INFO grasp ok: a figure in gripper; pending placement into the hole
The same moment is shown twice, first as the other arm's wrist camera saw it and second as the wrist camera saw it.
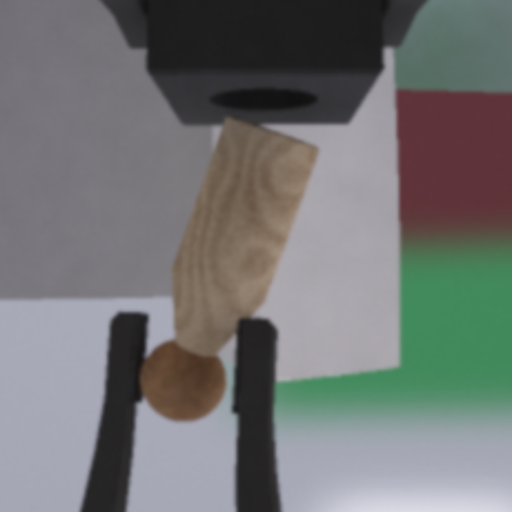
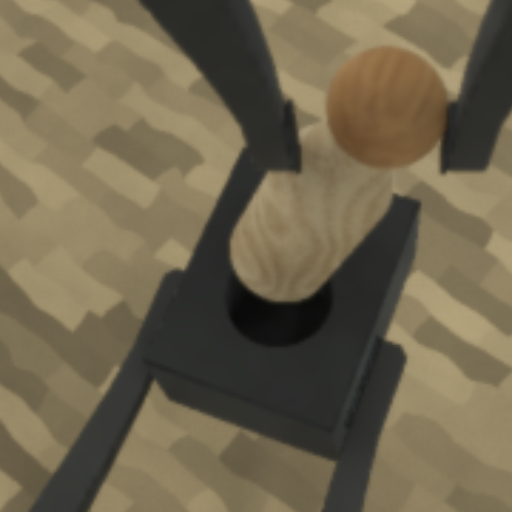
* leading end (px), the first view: x=273, y=131
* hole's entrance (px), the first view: x=263, y=100
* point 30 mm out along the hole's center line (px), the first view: x=264, y=265
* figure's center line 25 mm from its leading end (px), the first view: x=229, y=254
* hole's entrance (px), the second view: x=278, y=295
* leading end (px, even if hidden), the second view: x=279, y=254
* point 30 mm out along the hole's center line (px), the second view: x=262, y=224
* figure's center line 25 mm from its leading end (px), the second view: x=323, y=194
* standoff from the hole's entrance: 5 mm
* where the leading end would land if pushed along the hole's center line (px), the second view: x=281, y=265
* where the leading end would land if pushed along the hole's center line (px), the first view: x=273, y=106
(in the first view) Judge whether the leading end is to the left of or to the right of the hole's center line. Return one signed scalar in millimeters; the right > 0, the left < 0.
+2
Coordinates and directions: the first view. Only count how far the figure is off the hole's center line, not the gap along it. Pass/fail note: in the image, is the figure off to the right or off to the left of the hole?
Off to the right
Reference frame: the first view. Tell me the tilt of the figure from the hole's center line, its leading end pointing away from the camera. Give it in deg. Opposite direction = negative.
-7.7
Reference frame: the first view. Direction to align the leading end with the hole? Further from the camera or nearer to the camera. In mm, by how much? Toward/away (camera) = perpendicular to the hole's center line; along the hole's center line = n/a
6 mm nearer
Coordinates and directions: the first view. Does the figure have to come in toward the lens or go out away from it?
in
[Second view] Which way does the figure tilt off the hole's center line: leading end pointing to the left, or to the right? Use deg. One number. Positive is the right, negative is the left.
-20.8
